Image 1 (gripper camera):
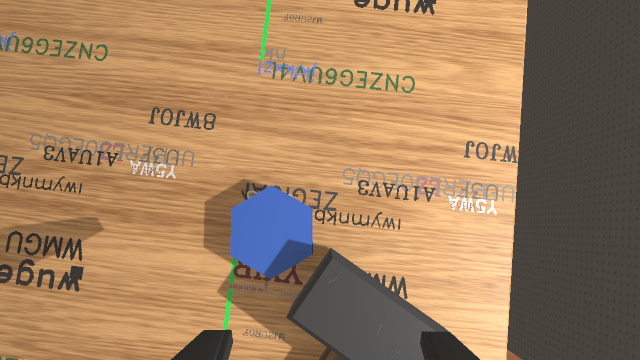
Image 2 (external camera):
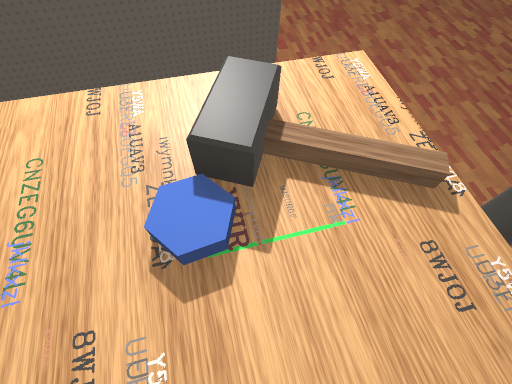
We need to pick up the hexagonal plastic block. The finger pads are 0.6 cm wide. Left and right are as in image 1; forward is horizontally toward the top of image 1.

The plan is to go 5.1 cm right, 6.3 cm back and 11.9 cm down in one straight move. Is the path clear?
Yes.
